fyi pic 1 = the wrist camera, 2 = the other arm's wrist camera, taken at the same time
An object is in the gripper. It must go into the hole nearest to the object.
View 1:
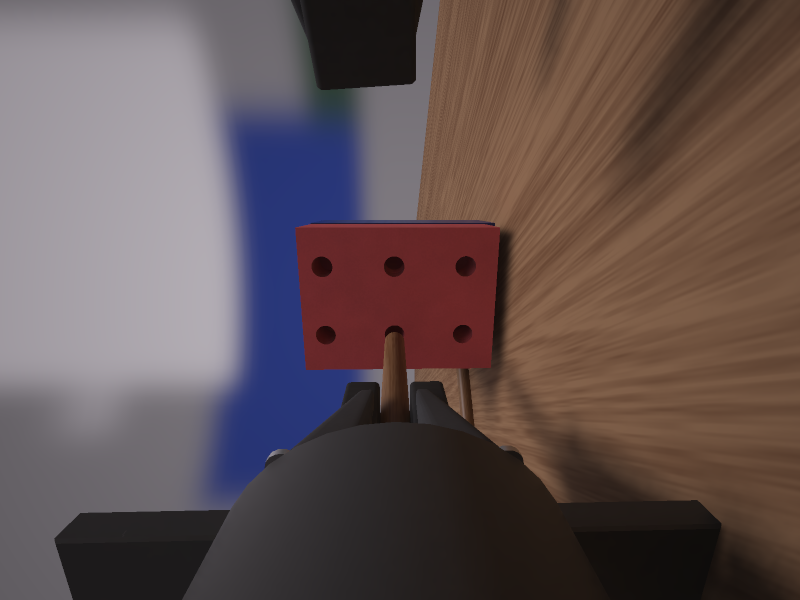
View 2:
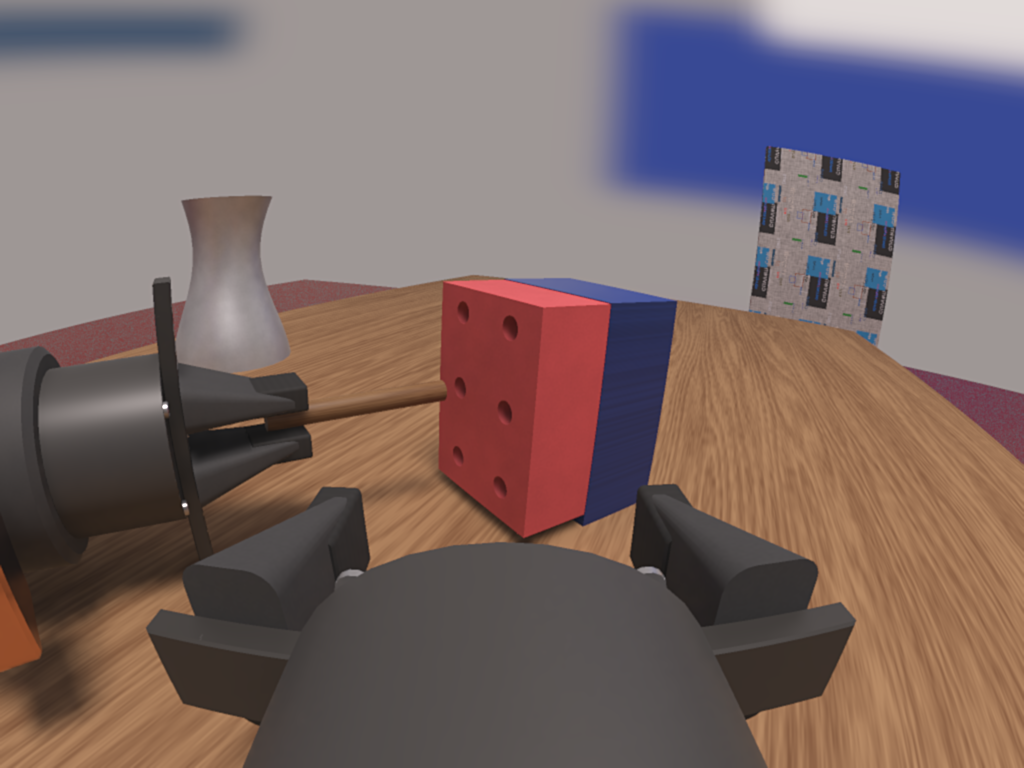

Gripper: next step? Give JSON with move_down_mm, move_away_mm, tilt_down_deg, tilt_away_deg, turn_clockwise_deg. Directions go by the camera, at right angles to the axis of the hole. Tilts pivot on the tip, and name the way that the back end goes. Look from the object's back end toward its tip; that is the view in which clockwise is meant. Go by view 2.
{"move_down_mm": 0.0, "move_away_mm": 0.0, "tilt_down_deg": 0, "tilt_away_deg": 0, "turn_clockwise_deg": 0}
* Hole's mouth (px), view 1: (394, 334)
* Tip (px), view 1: (394, 341)
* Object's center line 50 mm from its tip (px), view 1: (394, 396)
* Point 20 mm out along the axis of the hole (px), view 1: (394, 350)
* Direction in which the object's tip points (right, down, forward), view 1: [-0.03, -0.26, 0.96]
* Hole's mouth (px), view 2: (460, 387)
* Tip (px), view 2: (441, 390)
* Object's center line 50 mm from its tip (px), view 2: (328, 409)
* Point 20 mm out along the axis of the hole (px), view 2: (418, 394)
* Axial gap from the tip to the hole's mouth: 0.90 cm
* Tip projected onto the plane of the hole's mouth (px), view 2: (460, 387)
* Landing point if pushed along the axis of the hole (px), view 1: (394, 334)
